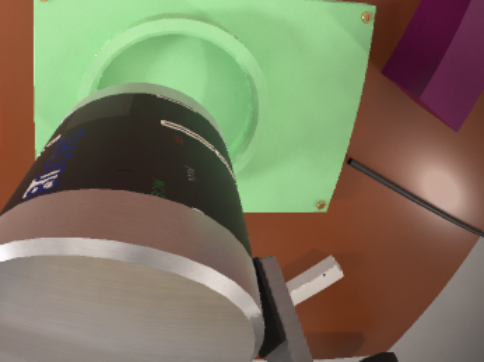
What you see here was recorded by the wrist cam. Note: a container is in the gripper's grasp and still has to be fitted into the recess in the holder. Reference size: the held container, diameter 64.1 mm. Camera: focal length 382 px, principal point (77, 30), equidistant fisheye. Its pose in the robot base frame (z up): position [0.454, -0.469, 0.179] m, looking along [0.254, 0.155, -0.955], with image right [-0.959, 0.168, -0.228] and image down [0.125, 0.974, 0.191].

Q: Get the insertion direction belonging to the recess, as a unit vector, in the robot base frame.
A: [0.00, 0.00, -1.00]

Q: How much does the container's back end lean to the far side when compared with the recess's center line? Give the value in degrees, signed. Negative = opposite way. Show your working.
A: If it were straight, the container would be seen about 31° from end-on
It's seen about 31° from end-on
Its back end leans 31 - 31 = 0°
So: 0

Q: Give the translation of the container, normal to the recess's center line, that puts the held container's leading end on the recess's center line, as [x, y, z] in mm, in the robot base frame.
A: [-12.6, -3.6, 0.0]

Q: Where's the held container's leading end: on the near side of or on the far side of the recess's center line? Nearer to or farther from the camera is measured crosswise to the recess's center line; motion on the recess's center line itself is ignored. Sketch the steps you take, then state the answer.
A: Leading end at (139, 163), recess at (173, 116)
Gap along the axis ≈ 31.0 mm
Pushed straight in, it lands at (145, 127)
Its miss has a component of 11.9 px to the far side
Scale that way ≈ 2.09 px/mm
Offset = 11.9 / 2.09 = 5.7 mm
So: Far side

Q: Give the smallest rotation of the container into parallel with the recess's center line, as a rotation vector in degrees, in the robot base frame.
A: [0, 0, 0]

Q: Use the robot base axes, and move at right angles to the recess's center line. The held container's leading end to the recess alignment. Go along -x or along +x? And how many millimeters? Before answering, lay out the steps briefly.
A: Move right ≈ 11.8 mm, along [-0.99, 0.17, 0.00]
Move to the far side ≈ -5.7 mm, along [0.17, 0.99, 0.00]
x: 11.8 × -0.99 + -5.7 × 0.17 = -12.7 mm
So: -x, 12.7 mm

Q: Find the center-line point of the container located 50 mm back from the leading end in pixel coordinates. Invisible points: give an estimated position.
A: (120, 259)

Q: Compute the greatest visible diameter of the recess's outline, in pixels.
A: 163 px

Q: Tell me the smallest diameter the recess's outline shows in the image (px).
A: 149 px

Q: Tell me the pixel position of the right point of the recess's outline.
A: (253, 120)

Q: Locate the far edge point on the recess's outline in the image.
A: (165, 185)

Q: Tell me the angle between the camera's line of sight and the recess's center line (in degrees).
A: 24°

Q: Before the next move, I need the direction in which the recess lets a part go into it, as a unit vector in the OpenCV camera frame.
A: [0.23, -0.19, 0.95]

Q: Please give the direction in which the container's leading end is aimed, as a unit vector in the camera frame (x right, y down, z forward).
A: [0.23, -0.19, 0.95]

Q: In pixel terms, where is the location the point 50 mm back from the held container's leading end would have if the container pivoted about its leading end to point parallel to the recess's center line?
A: (120, 259)
